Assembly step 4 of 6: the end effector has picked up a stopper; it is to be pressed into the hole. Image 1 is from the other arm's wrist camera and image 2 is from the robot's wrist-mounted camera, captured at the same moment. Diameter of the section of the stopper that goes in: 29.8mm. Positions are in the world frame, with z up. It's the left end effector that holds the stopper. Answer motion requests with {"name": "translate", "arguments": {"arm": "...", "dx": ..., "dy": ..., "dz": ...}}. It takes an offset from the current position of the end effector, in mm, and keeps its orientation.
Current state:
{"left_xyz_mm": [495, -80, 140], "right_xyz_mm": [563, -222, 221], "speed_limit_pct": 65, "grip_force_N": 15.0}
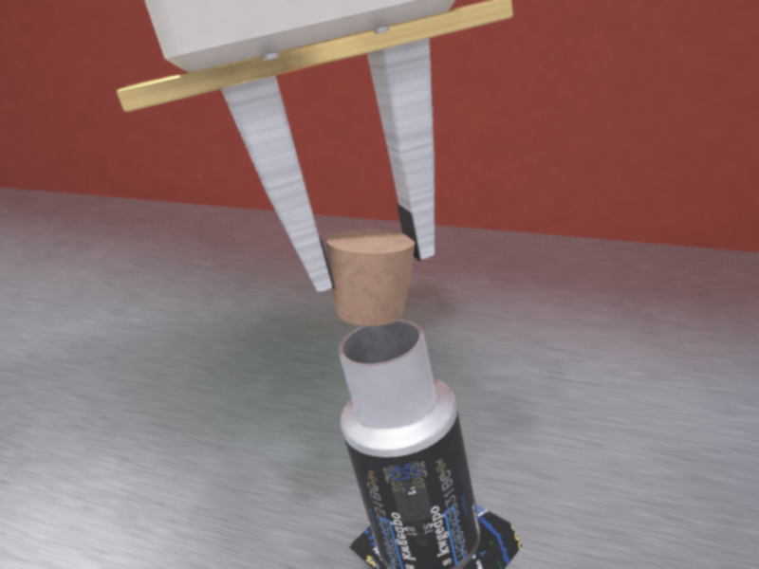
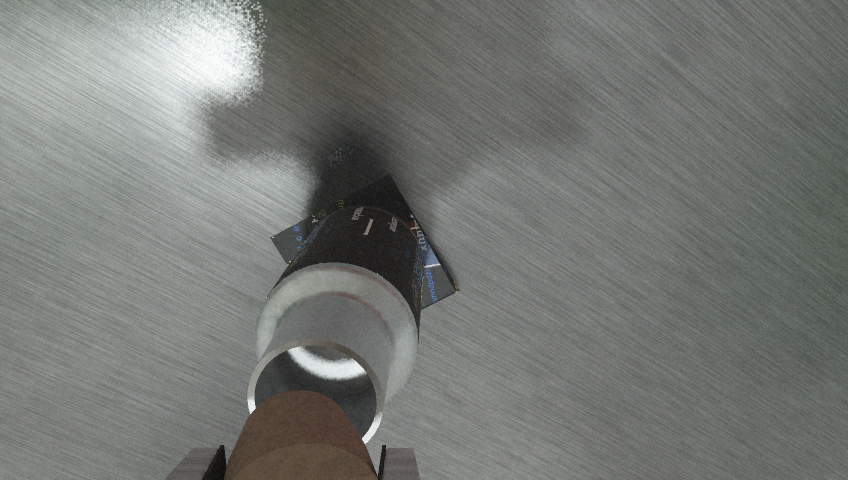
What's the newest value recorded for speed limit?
65%
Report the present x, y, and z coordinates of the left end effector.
[495, -80, 140]
